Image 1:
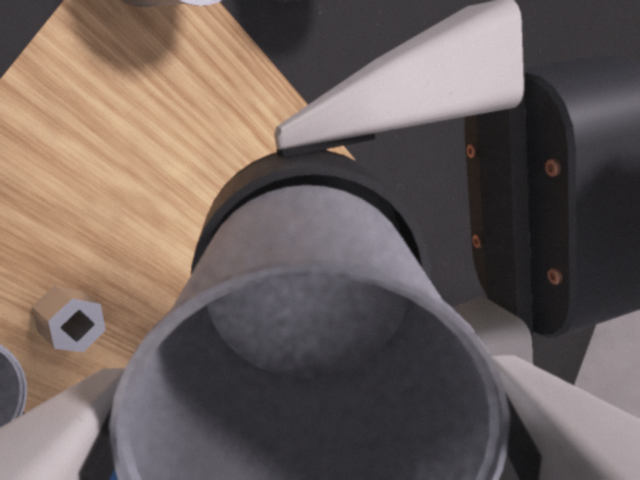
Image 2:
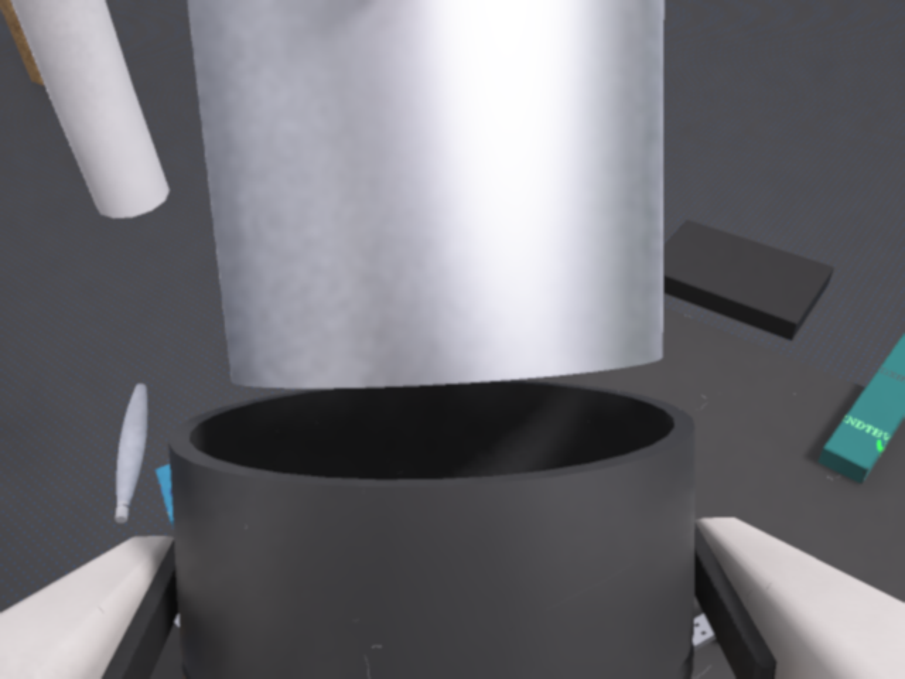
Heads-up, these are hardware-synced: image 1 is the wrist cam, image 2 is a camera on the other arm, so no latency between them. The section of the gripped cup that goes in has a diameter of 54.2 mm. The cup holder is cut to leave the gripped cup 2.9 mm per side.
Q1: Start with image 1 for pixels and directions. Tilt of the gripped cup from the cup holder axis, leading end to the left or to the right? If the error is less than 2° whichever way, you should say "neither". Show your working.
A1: Leading end at (307, 288)
50 mm back along its center line: (310, 408)
If it were straight, that would be at (328, 398)
The difference has a component of 19.9 px to the left
At about 5.76 px/mm, that's 19.9 / 5.76 = 3.5 mm
Its tail end leans asin(3.5 / 50) = 4° that way, so its leading end points to the right
Answer: right
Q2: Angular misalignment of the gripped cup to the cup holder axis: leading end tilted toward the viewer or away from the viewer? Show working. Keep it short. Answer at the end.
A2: If it were straight, the gripped cup would be seen about 23° from end-on
It's seen about 25° from end-on
Its tail end leans 25 - 23 = 2° away from the viewer, so its leading end points toward the viewer
Answer: toward
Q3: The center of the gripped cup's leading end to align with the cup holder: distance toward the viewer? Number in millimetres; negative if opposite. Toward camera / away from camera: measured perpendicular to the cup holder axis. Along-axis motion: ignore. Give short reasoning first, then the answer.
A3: Image 1: leading end at (307, 288), cup holder at (312, 284)
Image 2: leading end at (447, 365), cup holder at (433, 416)
Let g be the gap along the axis, d the offset away from image 1's camera, and s the offset to the right in image 1
s ≈ -1.5 mm
In image 1 it looks 0.6 mm out along the axis: 0.38 g + 0.92 d + 0.01 s = 0.6
In image 2 it looks 6.5 mm out along the axis: 0.98 g - 0.01 d - 0.19 s = 6.5
Solving: g = 6.3 mm, d = -1.9 mm
Answer: -1.9
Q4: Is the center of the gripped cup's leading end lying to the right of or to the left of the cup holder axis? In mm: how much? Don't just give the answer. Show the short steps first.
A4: Leading end at (307, 288), cup holder at (312, 284)
Gap along the axis ≈ 6.4 mm
Pushed straight in, it lands at (305, 279)
Its miss has a component of 5.5 px to the left
Scale that way ≈ 3.75 px/mm
Offset = 5.5 / 3.75 = 1.5 mm
Answer: left, 1.5 mm
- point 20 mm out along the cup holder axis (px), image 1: (319, 317)
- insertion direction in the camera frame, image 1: [-0.09, -0.30, 0.95]
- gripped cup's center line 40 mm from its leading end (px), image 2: (429, 54)
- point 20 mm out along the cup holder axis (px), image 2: (429, 260)
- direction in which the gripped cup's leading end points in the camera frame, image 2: [0.06, 1.00, 0.03]
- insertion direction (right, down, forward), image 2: [0.02, 0.99, 0.10]
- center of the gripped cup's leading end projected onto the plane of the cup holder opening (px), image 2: (448, 414)
